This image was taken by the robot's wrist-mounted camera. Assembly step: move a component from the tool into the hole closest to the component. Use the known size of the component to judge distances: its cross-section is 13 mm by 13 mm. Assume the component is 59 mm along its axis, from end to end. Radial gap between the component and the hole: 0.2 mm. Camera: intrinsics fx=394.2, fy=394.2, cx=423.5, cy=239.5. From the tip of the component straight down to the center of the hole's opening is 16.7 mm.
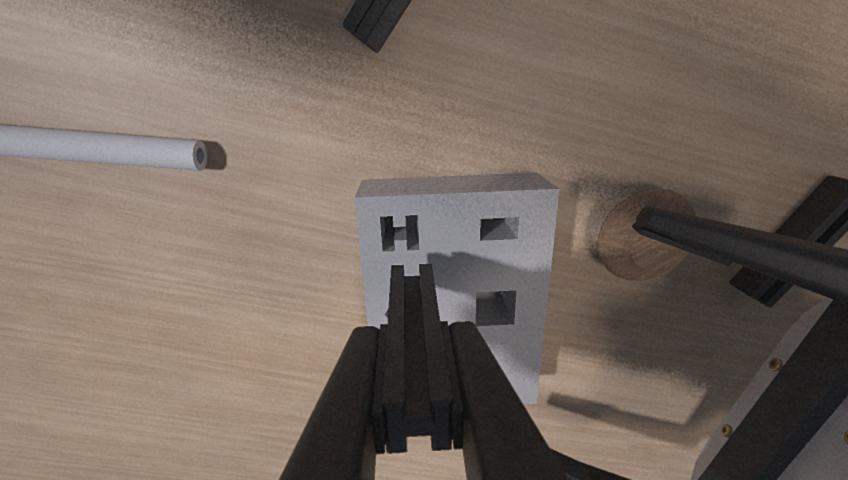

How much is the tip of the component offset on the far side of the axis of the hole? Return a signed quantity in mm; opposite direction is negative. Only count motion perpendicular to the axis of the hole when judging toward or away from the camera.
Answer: +10.1

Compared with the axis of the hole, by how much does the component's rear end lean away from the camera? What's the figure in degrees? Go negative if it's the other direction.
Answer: 0

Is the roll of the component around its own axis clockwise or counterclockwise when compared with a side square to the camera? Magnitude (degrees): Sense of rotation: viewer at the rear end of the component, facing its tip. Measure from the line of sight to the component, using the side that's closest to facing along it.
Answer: 0°
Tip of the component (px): (412, 281)
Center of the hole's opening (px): (400, 233)
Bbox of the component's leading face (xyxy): [393, 265, 429, 296]
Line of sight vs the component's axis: 29°
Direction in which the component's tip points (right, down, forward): [-0.05, -0.38, 0.92]
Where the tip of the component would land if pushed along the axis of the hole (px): (411, 259)
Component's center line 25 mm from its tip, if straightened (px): (414, 326)
